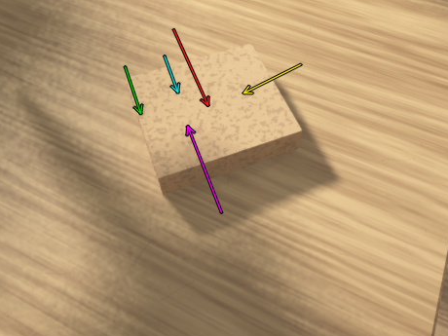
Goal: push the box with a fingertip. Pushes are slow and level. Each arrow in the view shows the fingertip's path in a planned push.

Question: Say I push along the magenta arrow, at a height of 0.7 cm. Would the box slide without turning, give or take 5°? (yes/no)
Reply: no
